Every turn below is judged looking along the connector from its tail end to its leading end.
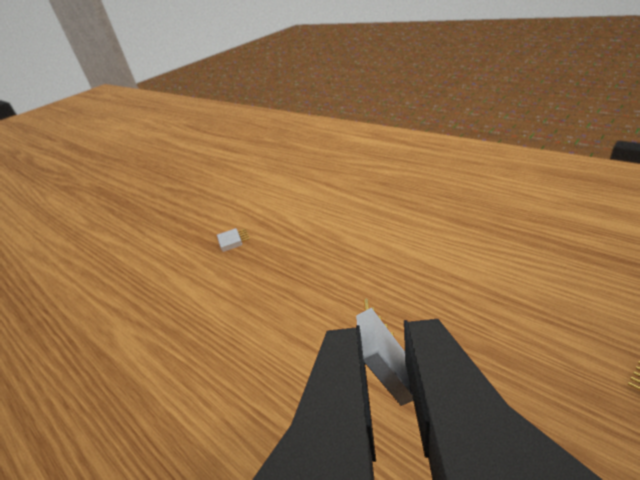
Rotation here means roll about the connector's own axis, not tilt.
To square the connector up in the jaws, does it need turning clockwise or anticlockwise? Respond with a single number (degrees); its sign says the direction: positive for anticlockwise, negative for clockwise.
-25

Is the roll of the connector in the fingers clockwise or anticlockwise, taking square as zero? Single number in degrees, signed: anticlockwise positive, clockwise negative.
25
